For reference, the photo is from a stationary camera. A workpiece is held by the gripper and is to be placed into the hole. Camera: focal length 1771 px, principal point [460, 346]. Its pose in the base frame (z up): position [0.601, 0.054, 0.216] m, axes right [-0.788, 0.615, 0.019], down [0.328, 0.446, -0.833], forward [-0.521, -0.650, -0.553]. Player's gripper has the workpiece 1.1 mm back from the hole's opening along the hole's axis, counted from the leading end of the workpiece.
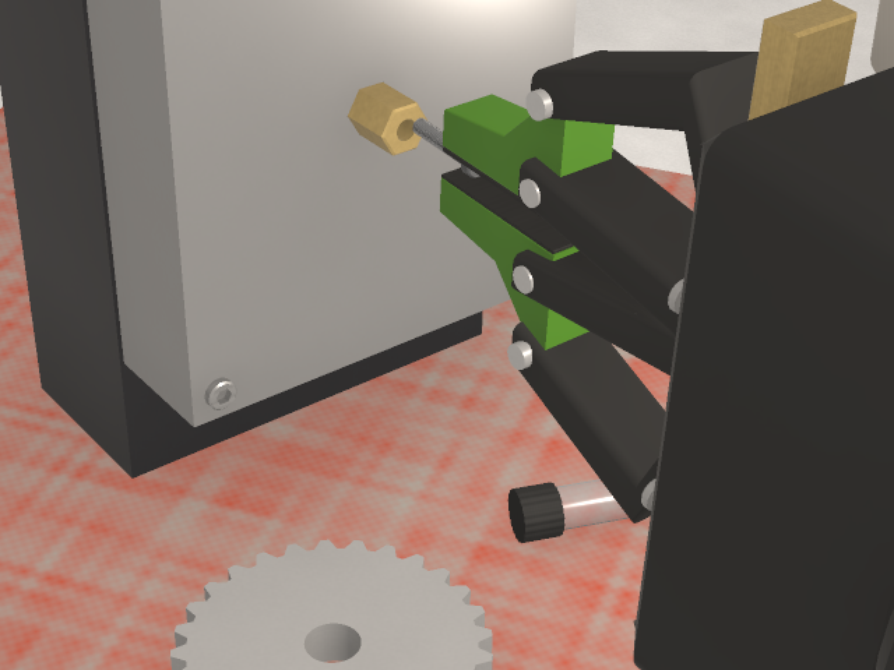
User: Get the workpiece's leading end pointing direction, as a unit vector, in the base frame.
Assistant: [0.00, -1.00, 0.04]
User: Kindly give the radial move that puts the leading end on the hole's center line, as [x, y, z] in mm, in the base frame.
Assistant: [1.8, 0.0, -0.8]
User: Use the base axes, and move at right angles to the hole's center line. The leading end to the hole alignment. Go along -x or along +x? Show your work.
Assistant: Move toward the bottom of the picture ≈ 1.8 mm, along [0.64, 0.00, -0.77]
Move to the far side ≈ -0.9 mm, along [-0.77, 0.00, -0.64]
x: 1.8 × 0.64 + -0.9 × -0.77 = 1.8 mm
=> +x
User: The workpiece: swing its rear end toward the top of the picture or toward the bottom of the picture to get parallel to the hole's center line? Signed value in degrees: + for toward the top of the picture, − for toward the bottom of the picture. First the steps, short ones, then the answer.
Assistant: Leading end at [418, 125]
10 mm back along its center line: [454, 149]
If it were straight, that would be at [454, 147]
The difference has a component of 1.9 px toward the bottom of the picture
At about 5.99 px/mm, that's 1.9 / 5.99 = 0.3 mm
Its rear end leans asin(0.3 / 10) = 2° that way, so its leading end points toward the top of the picture
=> 2
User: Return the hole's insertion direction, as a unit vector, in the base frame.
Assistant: [0.00, -1.00, 0.00]
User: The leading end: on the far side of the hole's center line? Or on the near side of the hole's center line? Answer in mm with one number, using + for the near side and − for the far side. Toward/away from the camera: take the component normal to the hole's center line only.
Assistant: -0.9
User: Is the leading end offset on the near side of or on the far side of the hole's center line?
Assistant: Far side
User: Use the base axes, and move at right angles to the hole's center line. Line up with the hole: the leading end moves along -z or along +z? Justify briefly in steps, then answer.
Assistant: Move toward the bottom of the picture ≈ 1.8 mm, along [0.64, 0.00, -0.77]
Move to the far side ≈ -0.9 mm, along [-0.77, 0.00, -0.64]
z: 1.8 × -0.77 + -0.9 × -0.64 = -0.8 mm
=> -z
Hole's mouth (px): [406, 130]
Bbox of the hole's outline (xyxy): [396, 119, 415, 141]
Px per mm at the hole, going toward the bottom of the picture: 5.9
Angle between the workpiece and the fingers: 0°
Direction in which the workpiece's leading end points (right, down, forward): [-0.61, -0.48, 0.63]
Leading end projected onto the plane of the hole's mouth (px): [415, 123]
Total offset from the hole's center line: 2.0 mm
